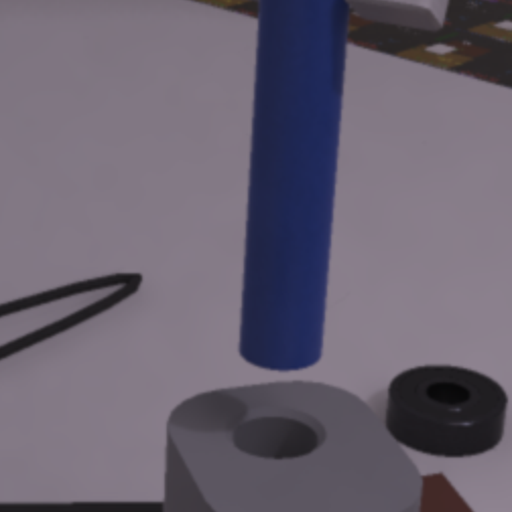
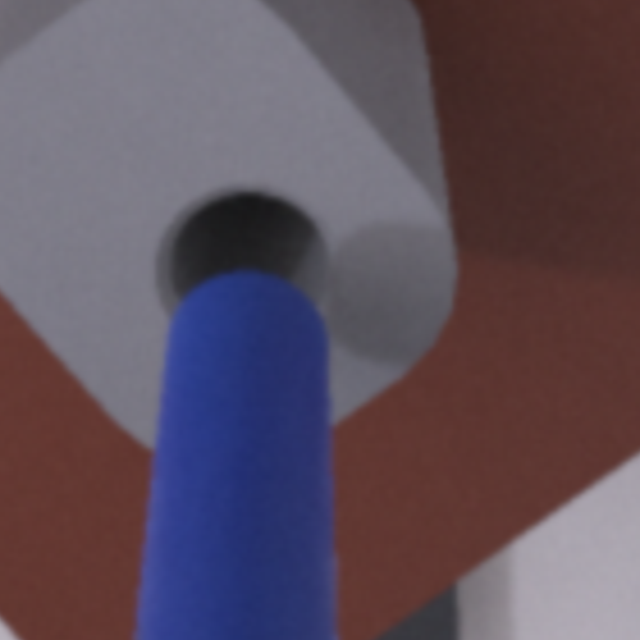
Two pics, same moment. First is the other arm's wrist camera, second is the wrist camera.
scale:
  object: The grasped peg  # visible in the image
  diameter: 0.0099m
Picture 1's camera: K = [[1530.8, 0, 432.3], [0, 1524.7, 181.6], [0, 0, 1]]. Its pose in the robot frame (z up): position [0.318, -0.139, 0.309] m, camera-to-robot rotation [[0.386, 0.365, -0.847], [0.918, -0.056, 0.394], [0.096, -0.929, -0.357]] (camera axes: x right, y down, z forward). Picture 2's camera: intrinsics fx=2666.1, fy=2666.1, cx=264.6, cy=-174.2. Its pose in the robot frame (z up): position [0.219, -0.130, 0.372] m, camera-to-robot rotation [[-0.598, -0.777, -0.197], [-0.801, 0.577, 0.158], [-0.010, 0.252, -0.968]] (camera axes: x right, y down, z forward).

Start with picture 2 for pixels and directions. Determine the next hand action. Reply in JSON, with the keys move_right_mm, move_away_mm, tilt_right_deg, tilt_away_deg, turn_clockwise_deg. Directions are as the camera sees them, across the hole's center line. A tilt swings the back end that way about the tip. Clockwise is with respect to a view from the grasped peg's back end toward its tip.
{"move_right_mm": 0.0, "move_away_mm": 0.1, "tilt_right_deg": 0, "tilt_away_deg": 0, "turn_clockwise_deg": 0}
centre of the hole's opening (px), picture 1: [275, 432]
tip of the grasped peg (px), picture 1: [280, 351]
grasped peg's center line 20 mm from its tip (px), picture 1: [291, 196]
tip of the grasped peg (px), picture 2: [247, 347]
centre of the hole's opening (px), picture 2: [249, 272]
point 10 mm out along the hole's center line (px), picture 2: [247, 340]
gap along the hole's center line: 11.2 mm
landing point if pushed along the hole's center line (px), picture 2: [250, 271]
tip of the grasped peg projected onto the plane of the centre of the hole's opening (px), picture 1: [275, 432]
